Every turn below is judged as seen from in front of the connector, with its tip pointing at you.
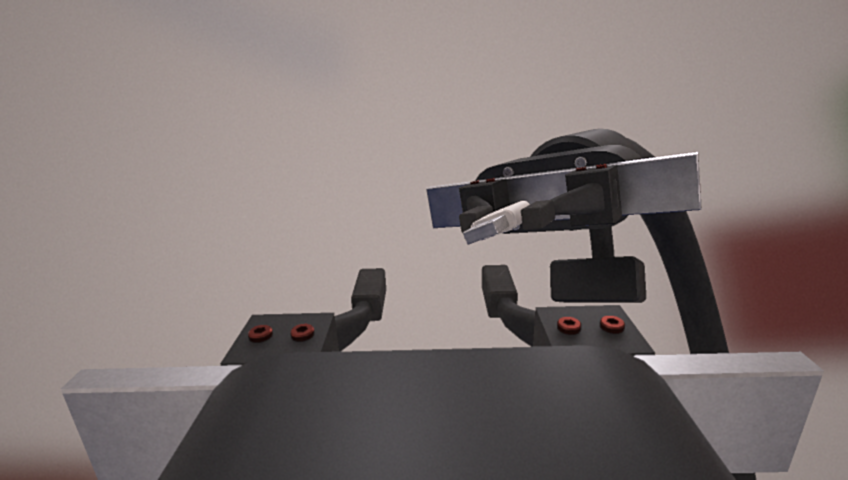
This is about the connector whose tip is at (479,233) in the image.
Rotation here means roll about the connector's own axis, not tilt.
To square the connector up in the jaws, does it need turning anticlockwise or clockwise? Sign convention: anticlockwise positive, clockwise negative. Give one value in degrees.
-16
